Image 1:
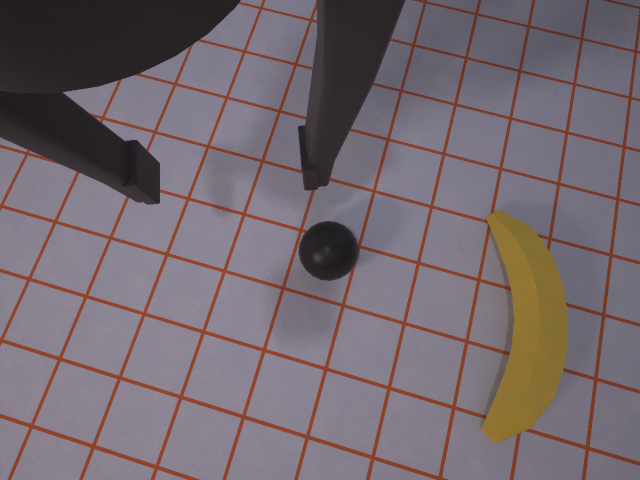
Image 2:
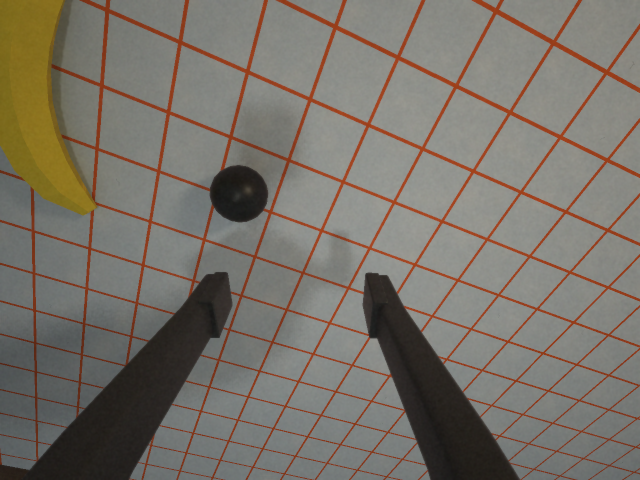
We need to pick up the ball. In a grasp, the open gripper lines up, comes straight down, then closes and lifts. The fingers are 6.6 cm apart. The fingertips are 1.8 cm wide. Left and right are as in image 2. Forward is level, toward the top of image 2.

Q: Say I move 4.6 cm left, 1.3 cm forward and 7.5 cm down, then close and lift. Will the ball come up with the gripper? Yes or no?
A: Yes

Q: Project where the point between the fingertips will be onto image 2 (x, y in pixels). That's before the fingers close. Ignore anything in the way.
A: (237, 211)

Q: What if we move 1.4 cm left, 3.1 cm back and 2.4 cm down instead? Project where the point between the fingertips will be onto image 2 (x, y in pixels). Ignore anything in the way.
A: (278, 308)

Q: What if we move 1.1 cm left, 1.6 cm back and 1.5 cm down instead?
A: (281, 297)

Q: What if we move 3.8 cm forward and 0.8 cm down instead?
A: (295, 211)

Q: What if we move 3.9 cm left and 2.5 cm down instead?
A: (231, 264)

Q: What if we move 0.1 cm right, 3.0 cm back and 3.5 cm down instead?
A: (303, 295)

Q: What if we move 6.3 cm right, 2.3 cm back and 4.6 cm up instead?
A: (452, 405)

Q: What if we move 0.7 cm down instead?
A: (298, 281)

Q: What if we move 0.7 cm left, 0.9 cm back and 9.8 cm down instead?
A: (296, 227)
